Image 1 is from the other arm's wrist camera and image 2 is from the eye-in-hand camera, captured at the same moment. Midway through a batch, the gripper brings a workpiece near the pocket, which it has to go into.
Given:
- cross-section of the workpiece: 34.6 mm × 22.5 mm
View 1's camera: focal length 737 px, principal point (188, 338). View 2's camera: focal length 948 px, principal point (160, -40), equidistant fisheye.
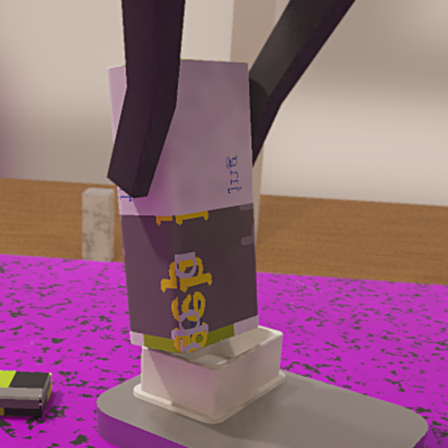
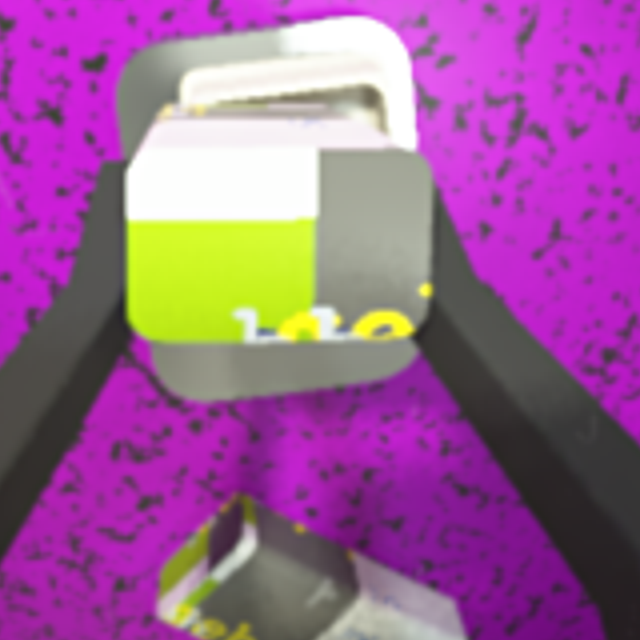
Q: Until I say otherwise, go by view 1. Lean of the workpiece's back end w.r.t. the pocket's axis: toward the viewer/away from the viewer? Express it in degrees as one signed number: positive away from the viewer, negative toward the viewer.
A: 6
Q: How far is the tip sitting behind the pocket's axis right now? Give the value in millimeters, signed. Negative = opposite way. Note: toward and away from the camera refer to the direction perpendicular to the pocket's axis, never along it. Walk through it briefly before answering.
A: View 1: tip at (196, 334), pocket at (214, 338)
View 2: tip at (247, 163), pocket at (297, 151)
Let g be the gap along the axis, d the offset away from view 1's camera, and s the offset to the right in view 1
s ≈ -5.6 mm
In view 1 it looks 1.0 mm out along the axis: 0.93 g + 0.36 d = 1.0
In view 2 it looks -9.7 mm across the axis (right is positive): 0.94 d + 0.33 s = -9.7
Solving: g = 4.3 mm, d = -8.4 mm
=> -8.4
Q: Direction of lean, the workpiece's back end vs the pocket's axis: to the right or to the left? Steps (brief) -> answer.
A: Tip at (196, 334)
50 mm back along its center line: (184, 155)
If it were straight, that would be at (206, 156)
The difference has a component of 21.9 px to the left
At about 3.76 px/mm, that's 21.9 / 3.76 = 5.8 mm
Its back end leans asin(5.8 / 50) = 7° that way, so its tip points to the right
=> Left
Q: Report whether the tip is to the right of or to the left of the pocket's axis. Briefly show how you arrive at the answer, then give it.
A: Tip at (196, 334), pocket at (214, 338)
Gap along the axis ≈ 4.3 mm
Pushed straight in, it lands at (195, 347)
Its miss has a component of 18.9 px to the left
Scale that way ≈ 3.4 px/mm
Offset = 18.9 / 3.4 = 5.6 mm
=> Left
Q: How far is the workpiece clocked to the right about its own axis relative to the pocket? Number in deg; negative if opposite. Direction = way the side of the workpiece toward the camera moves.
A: -7
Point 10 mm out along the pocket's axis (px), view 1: (216, 307)
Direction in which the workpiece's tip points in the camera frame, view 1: [0.06, 0.96, 0.26]
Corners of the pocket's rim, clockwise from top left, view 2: (197, 103), (384, 79), (394, 197), (211, 221)
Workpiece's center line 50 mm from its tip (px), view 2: (266, 211)
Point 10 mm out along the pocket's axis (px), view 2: (303, 166)
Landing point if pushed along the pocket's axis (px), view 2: (246, 157)
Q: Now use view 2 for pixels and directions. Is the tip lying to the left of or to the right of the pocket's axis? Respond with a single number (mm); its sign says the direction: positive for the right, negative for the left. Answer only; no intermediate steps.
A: -9.9
